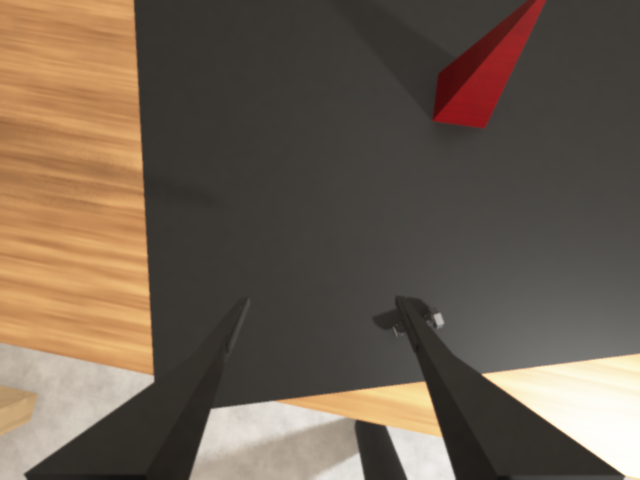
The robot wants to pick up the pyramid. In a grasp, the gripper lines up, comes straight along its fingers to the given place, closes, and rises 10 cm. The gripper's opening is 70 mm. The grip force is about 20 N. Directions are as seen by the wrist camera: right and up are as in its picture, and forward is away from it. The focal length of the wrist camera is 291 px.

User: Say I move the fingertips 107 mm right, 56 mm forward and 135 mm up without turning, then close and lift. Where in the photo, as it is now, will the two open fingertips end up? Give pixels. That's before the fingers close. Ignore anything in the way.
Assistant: [428, 84] and [532, 82]

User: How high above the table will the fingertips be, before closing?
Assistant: 27 mm

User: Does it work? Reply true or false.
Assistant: true

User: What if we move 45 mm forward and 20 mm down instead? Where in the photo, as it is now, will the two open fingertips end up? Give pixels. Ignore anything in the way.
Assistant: [266, 316] and [376, 315]

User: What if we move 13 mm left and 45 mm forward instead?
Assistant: [247, 285] and [356, 284]
